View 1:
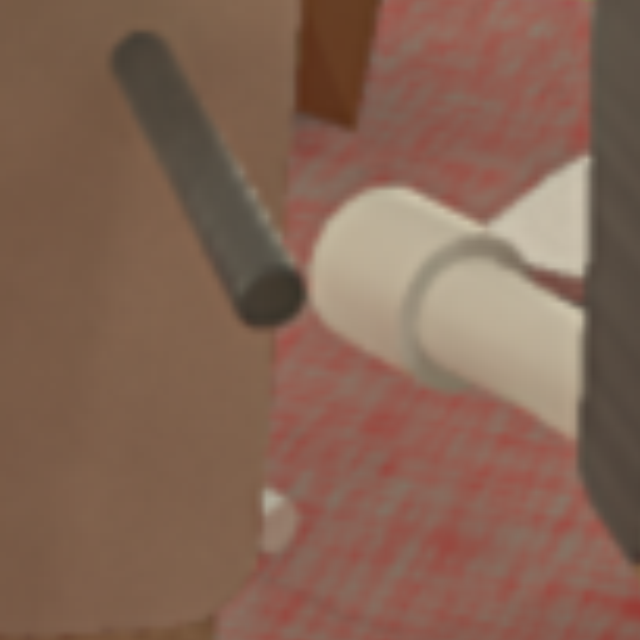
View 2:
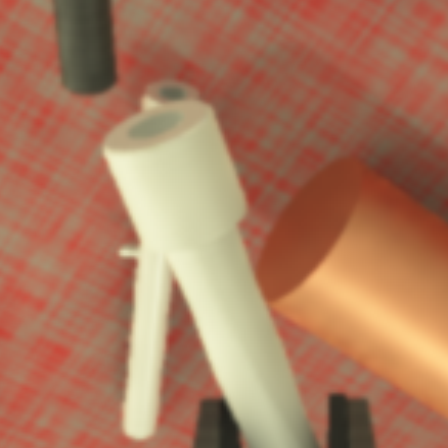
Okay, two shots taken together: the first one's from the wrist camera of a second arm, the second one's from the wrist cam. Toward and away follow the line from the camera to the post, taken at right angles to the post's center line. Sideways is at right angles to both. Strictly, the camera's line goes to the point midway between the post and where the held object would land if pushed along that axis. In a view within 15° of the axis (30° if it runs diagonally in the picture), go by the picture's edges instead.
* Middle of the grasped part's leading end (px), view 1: (374, 263)
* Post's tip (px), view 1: (271, 299)
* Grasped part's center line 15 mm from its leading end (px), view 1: (507, 335)
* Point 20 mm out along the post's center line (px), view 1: (349, 443)
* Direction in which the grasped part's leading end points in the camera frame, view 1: [-0.54, -0.33, 0.77]
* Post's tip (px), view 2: (90, 85)
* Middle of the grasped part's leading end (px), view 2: (156, 124)
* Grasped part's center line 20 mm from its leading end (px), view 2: (226, 303)
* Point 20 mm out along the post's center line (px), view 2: (107, 261)
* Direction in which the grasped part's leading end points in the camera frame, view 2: [-0.29, -0.86, -0.42]
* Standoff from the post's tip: 2.2 mm
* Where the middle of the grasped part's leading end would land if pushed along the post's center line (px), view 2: (154, 103)
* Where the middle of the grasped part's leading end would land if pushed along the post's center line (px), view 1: (365, 248)

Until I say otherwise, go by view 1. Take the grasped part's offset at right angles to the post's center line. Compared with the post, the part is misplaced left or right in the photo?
Right

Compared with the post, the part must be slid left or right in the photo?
Left
